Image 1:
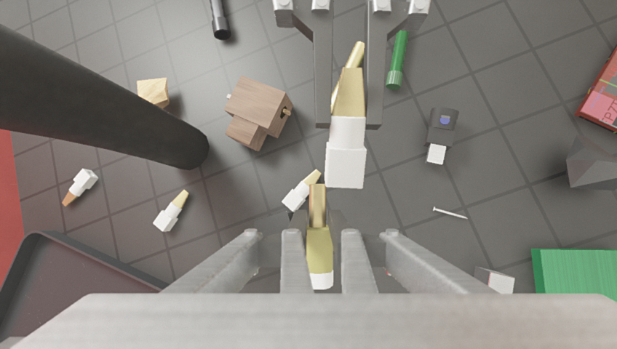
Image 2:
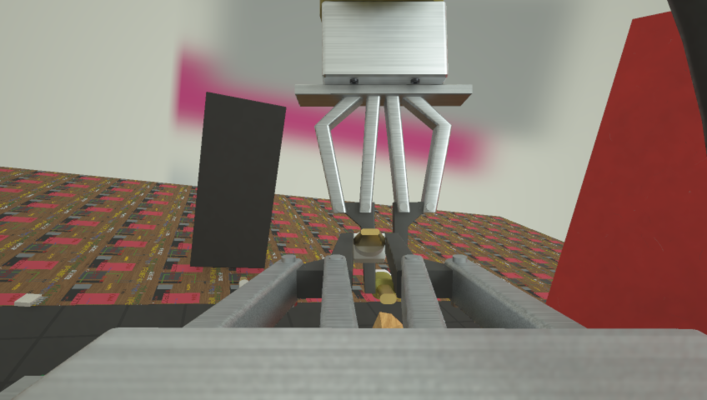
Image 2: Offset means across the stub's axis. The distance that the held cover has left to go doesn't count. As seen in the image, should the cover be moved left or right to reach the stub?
Right
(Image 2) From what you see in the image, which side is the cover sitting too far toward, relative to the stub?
The left
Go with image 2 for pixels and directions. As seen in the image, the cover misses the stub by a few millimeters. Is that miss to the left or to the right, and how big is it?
To the left, 10.3 mm
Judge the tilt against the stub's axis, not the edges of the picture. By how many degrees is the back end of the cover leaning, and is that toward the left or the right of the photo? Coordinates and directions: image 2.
2.4°, toward the left.
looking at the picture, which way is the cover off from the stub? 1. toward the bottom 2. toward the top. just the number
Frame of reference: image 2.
2
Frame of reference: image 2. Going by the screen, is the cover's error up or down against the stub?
The error is up on the screen.
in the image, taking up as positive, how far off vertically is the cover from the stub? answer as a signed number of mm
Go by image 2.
+25.1 mm
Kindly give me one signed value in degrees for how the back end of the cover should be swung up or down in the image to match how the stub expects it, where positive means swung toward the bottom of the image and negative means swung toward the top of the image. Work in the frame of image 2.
+16.3°
